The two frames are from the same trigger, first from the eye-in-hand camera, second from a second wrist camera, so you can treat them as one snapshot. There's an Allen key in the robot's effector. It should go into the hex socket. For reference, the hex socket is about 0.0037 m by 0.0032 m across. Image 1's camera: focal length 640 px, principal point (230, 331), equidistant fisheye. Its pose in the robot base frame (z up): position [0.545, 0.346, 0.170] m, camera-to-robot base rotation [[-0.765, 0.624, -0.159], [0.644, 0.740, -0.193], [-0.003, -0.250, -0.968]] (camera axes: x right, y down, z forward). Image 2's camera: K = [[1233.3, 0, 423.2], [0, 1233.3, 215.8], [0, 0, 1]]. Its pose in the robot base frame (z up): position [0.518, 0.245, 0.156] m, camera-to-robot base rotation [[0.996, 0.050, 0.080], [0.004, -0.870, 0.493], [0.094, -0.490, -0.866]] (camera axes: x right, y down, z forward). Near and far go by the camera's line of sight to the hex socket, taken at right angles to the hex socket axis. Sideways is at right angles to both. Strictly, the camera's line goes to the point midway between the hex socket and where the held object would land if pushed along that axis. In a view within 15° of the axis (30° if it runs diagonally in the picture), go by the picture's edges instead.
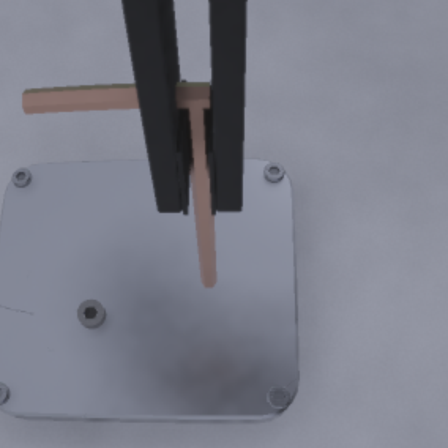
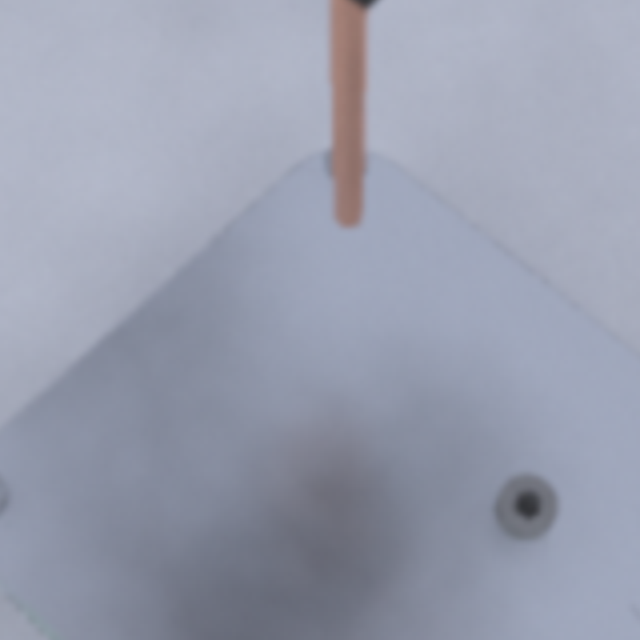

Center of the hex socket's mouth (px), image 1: (90, 312)
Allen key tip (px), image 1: (209, 282)
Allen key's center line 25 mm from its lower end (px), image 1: (205, 229)
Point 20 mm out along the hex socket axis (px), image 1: (72, 288)
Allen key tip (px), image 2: (348, 216)
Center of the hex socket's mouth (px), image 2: (528, 503)
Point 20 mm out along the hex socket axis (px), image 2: (560, 448)
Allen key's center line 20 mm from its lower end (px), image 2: (349, 115)
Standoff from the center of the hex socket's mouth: 29 mm
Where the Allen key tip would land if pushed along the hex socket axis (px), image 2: (339, 327)
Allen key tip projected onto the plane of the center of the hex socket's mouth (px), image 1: (212, 318)
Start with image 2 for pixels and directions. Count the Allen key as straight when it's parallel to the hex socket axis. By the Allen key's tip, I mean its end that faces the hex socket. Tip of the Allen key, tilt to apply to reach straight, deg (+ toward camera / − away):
3°
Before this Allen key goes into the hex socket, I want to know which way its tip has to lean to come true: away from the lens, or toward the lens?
Toward the lens
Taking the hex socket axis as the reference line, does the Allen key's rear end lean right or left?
Left
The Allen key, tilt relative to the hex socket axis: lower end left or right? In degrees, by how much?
2° right
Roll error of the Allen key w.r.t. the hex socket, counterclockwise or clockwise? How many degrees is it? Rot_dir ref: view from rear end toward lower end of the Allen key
Can't tell exactly from this view: probably between 7° clockwise and 24° counterclockwise. I'd look again from closer, or from another side.
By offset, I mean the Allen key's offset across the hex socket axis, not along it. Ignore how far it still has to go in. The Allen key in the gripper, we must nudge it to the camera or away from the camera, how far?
To the camera, 15 mm.
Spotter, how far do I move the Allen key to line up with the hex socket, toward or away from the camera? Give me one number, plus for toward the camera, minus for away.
+15 mm
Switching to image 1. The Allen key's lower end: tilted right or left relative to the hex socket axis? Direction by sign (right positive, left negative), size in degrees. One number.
-2
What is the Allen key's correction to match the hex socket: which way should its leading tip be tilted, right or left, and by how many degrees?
Right, 2 degrees
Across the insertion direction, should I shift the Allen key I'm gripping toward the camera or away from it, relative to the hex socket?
I should shift it away from the camera.
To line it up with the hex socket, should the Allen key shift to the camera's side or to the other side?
the other side
